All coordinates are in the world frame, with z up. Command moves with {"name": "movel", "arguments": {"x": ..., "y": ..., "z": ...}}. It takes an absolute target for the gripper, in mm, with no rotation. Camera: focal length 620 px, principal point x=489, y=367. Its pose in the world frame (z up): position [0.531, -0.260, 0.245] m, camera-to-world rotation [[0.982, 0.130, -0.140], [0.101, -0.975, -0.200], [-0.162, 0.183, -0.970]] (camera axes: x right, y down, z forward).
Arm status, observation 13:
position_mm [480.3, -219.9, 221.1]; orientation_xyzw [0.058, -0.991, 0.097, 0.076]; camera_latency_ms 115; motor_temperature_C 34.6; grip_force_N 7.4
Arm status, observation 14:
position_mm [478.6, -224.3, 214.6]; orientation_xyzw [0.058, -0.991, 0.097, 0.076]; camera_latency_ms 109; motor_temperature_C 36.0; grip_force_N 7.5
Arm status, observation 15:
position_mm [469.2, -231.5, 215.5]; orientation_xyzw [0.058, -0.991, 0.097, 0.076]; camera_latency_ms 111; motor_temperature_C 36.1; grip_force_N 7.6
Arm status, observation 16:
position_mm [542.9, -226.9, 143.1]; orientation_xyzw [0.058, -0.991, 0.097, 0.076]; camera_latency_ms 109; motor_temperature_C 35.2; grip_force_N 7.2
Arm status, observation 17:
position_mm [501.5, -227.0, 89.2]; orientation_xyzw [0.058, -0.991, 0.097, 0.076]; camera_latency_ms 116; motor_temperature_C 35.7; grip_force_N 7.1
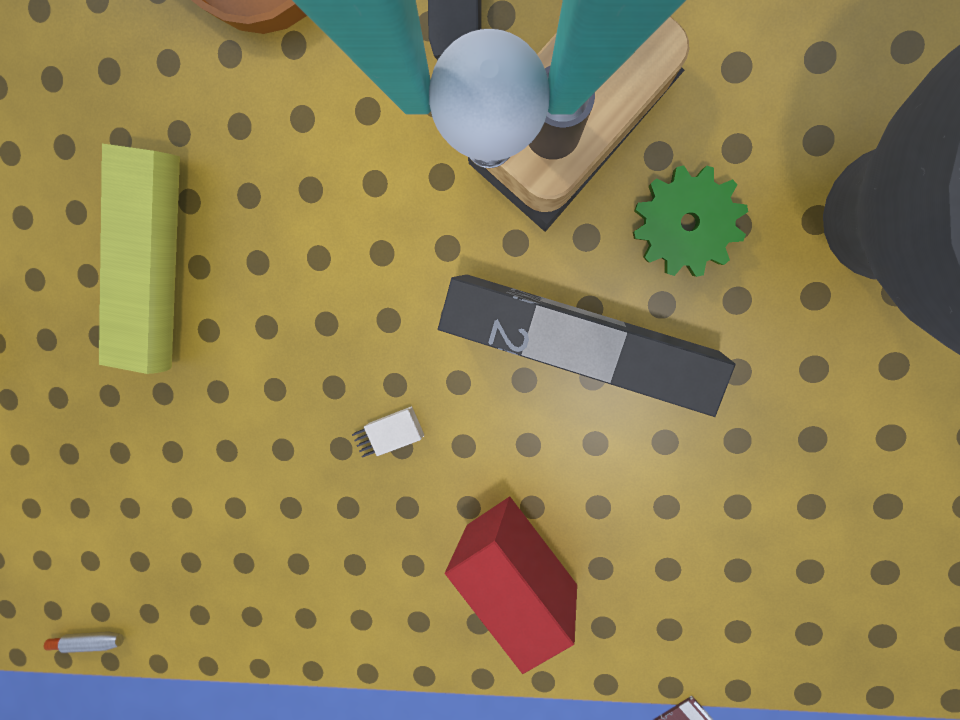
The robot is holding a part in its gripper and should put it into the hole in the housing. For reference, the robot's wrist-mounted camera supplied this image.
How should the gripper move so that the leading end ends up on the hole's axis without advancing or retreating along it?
{"name": "movel", "arguments": {"x": 520.1, "y": -211.1, "z": 83.3}}
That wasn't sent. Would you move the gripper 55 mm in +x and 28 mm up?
{"name": "movel", "arguments": {"x": 556.5, "y": -227.0, "z": 117.2}}
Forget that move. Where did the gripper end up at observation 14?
[478.6, -224.3, 214.6]
